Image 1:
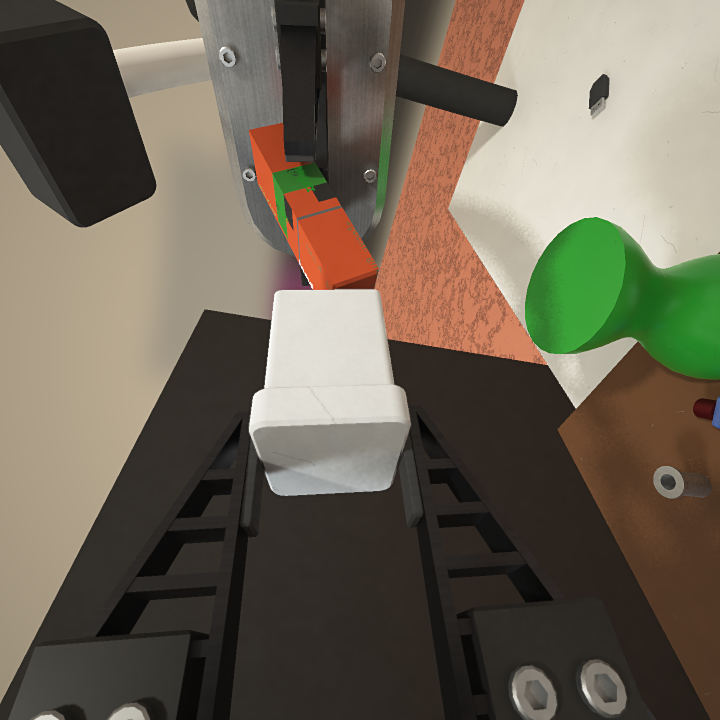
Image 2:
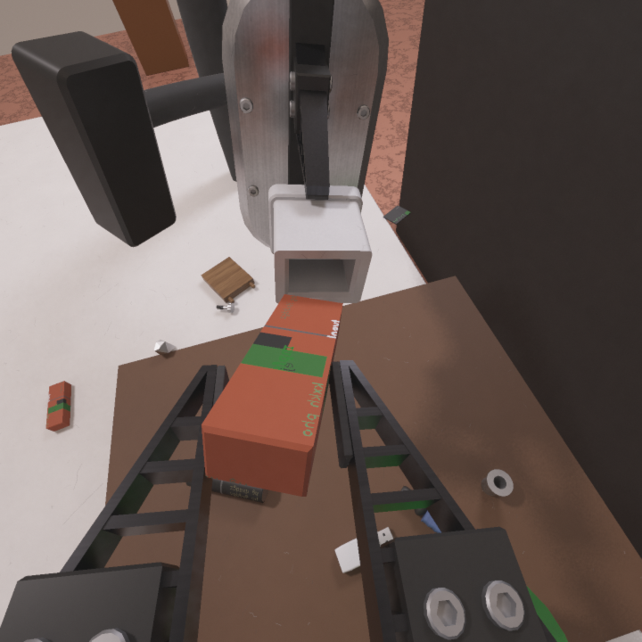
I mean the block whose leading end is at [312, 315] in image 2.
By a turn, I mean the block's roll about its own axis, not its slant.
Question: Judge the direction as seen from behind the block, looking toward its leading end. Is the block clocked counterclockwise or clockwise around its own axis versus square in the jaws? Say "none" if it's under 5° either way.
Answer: none
